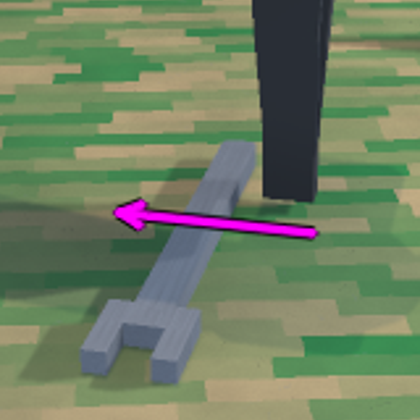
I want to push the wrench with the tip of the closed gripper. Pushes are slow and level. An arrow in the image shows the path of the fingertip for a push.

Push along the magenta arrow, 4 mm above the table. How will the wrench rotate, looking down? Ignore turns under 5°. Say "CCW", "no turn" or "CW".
CCW
